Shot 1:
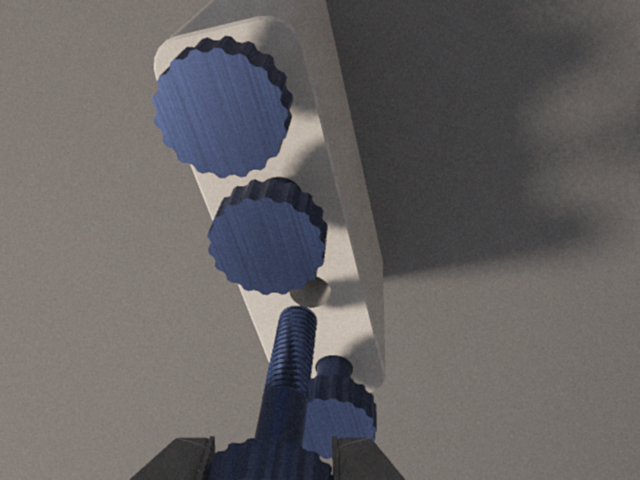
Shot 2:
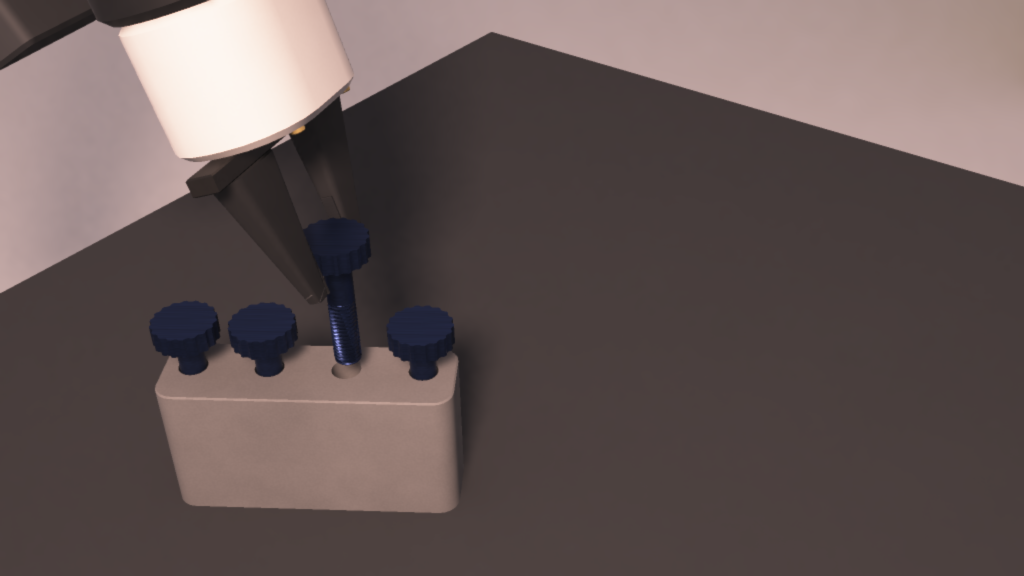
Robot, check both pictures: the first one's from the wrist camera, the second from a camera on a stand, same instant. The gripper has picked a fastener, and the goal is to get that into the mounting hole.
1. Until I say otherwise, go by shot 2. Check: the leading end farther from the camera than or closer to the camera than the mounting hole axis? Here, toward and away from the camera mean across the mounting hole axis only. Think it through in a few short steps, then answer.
Shot 2: leading end at (348, 357), mounting hole at (346, 369)
Shot 1: leading end at (298, 319), mounting hole at (309, 291)
Let g be the gap along the axis, d the offset away from shot 2's camera, and s the offset to the right in shot 2
s ≈ 1.2 mm
In shot 2 it looks 4.2 mm out along the axis: 0.78 g + 0.63 d = 4.2
In shot 1 it looks 7.2 mm out along the axis: 0.64 g - 0.44 d + 0.64 s = 7.2
Solving: g = 7.9 mm, d = -3.1 mm
Answer: closer

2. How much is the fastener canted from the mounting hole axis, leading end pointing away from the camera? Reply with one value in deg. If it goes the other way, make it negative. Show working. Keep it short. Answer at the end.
If it were straight, the fastener would be seen about 52° from end-on
It's seen about 52° from end-on
Its rear end leans 52 - 52 = 0°
Answer: 0
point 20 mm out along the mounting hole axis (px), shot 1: (301, 346)
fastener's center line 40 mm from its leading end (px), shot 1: (275, 459)
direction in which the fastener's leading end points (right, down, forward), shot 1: [0.08, -0.56, 0.83]
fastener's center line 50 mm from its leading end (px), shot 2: (333, 241)
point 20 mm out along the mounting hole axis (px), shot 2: (340, 325)
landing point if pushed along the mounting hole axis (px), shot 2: (350, 374)
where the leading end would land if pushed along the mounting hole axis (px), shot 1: (301, 298)
